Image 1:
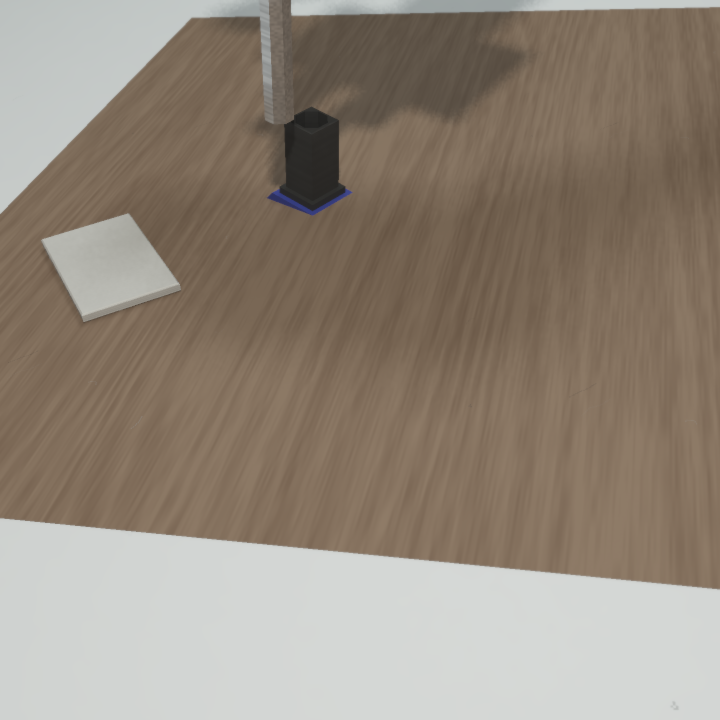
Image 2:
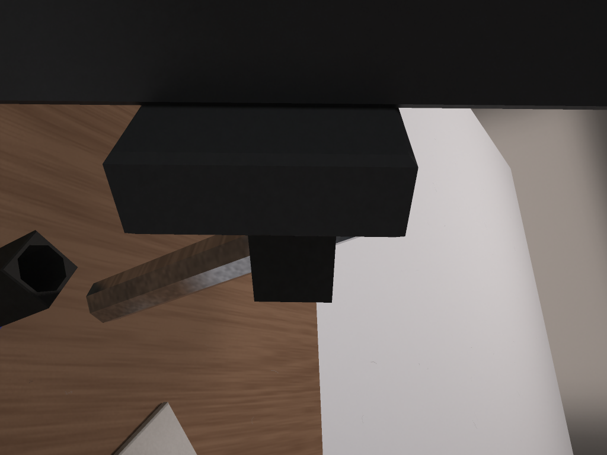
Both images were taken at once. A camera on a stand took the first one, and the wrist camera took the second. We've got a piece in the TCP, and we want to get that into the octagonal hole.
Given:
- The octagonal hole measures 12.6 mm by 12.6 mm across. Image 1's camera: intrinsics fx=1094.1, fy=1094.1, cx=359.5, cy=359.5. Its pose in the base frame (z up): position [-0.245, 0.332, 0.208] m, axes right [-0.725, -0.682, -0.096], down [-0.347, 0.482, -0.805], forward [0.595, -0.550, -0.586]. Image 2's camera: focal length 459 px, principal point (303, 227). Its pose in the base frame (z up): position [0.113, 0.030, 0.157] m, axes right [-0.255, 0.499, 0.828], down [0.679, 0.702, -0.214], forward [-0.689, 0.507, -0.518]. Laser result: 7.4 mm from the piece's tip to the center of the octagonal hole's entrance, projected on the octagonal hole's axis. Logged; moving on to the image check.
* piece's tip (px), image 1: (279, 116)
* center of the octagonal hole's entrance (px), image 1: (311, 119)
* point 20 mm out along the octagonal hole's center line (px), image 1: (310, 72)
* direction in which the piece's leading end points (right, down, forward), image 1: [-0.02, 0.74, 0.67]
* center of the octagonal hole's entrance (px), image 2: (42, 268)
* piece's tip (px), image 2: (105, 301)
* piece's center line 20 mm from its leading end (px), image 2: (158, 282)
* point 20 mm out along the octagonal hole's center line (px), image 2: (94, 245)
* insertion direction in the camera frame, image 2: [-0.86, 0.32, 0.41]
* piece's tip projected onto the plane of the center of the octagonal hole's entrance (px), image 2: (87, 308)
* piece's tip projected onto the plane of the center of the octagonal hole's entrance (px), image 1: (279, 134)

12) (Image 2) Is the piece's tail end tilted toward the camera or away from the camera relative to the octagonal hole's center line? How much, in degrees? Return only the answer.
0°

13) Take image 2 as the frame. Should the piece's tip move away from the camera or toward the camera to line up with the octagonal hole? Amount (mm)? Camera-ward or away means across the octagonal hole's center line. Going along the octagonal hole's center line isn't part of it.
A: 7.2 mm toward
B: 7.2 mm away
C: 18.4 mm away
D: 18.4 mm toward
A

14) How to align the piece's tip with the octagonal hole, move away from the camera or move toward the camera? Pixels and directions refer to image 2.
toward
